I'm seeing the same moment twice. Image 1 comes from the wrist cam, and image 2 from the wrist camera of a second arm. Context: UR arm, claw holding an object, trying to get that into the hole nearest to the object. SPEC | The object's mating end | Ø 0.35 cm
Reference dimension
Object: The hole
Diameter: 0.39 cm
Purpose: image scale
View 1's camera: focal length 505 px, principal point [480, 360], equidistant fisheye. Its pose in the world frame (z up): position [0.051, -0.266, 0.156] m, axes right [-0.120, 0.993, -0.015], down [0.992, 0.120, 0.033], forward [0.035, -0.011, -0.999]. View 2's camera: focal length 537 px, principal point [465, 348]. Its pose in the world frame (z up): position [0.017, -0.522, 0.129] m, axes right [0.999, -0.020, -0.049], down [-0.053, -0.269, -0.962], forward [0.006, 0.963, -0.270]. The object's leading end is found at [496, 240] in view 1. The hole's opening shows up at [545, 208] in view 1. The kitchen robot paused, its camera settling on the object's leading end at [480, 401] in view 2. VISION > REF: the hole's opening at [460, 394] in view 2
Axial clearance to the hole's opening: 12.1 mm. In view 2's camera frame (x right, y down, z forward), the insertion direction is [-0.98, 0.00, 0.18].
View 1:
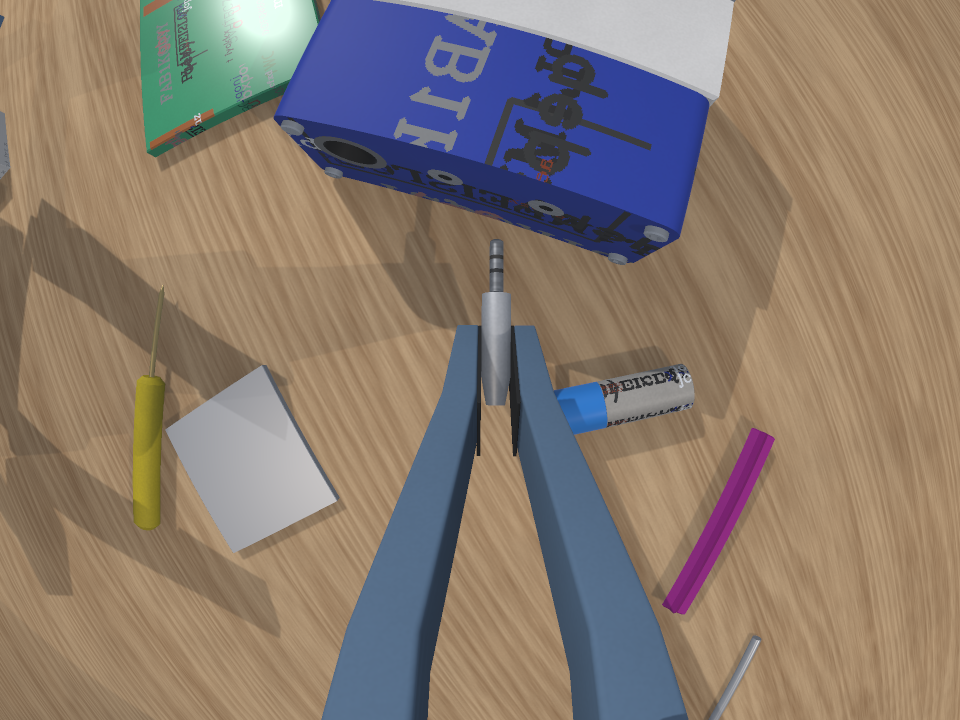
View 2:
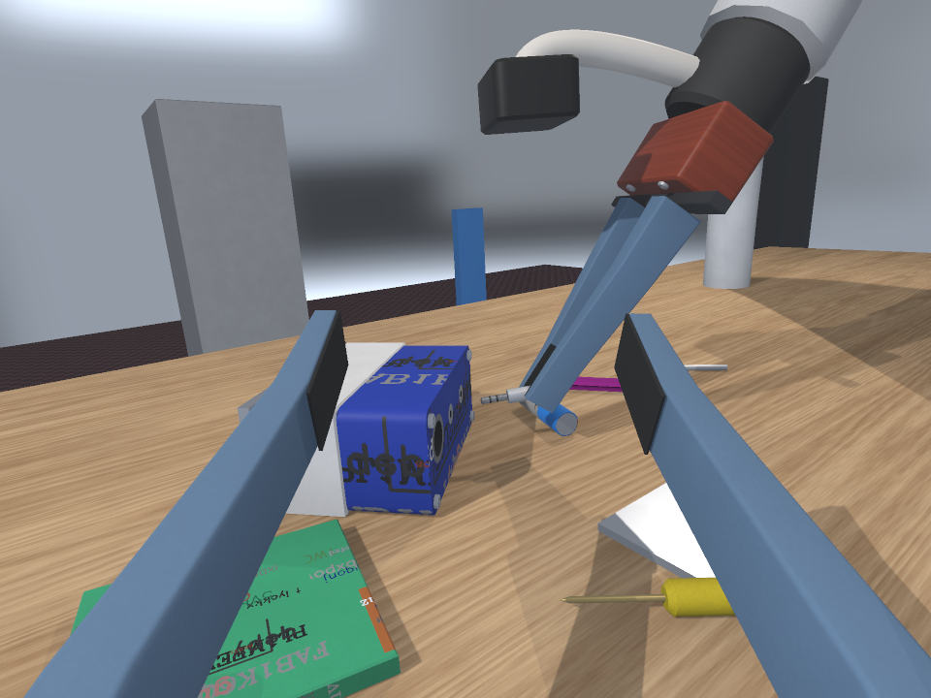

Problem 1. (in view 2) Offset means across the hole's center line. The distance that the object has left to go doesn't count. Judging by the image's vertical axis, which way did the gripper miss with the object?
Down
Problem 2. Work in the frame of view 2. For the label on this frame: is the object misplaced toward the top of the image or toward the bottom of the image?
Bottom
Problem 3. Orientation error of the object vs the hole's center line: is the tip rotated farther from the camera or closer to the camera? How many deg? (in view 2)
15° closer
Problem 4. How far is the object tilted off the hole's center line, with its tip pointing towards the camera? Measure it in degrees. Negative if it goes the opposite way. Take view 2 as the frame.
15
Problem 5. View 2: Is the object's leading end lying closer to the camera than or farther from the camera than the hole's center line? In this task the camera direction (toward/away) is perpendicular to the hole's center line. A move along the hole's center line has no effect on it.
Closer
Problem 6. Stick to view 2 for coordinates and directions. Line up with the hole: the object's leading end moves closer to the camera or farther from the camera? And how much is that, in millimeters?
8.7 mm farther
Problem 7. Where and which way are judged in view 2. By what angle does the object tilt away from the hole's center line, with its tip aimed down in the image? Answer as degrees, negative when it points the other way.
10
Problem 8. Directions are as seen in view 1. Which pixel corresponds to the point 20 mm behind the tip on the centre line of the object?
[496, 318]
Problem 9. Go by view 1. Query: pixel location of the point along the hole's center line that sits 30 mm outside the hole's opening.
[510, 318]
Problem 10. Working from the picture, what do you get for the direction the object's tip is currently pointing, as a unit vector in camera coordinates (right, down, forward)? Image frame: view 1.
[0.01, -1.00, 0.05]
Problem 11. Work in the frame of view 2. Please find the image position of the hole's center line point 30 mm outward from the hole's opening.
[517, 394]
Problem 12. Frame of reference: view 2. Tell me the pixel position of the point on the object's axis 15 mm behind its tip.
[509, 396]
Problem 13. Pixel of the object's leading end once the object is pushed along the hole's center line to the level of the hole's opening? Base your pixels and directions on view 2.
[457, 400]
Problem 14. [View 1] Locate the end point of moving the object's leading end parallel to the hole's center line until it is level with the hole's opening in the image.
[511, 197]
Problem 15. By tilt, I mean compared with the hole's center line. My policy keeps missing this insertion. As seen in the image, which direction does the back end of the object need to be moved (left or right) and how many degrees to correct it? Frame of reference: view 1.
Left, 17 degrees
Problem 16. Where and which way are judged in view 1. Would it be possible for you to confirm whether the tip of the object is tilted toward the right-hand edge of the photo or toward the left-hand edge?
It is tilted toward the left-hand edge.
